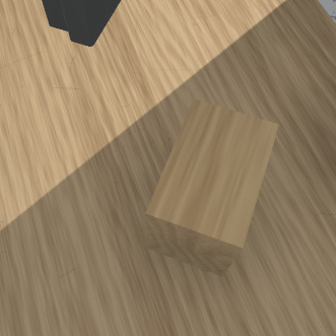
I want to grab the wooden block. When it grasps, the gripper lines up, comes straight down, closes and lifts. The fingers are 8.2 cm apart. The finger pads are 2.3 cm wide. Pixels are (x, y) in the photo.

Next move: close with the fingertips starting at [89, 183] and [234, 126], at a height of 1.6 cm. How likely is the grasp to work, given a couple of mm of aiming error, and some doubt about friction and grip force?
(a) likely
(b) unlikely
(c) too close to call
b
